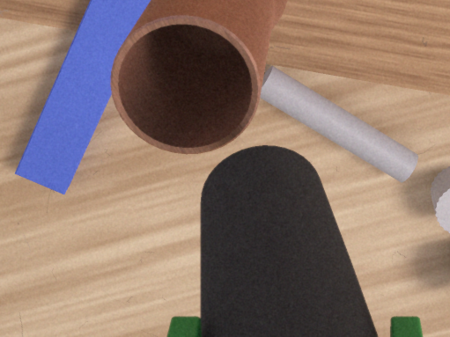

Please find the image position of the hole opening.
(185,87)
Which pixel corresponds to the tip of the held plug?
(262,198)
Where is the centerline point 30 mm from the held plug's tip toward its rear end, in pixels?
(285,326)
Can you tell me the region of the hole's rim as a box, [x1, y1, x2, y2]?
[118, 24, 251, 147]
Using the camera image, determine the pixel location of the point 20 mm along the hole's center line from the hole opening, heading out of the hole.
(164,140)
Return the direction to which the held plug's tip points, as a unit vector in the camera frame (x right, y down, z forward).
[-0.16, -0.38, 0.91]
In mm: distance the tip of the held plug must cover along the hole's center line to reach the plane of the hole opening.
8.5 mm
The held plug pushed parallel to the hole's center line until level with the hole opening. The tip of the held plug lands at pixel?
(265,173)
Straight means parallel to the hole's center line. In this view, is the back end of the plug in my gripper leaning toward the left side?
No
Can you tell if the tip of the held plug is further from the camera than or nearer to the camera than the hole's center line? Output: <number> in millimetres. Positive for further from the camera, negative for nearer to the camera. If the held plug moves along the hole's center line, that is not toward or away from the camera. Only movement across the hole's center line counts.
+12.4
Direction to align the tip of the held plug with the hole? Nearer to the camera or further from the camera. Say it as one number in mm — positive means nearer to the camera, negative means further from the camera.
+12.4
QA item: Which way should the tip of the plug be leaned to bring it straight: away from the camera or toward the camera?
The tip should be leaned 2° away from the camera.
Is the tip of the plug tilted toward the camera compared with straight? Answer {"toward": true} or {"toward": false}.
{"toward": true}
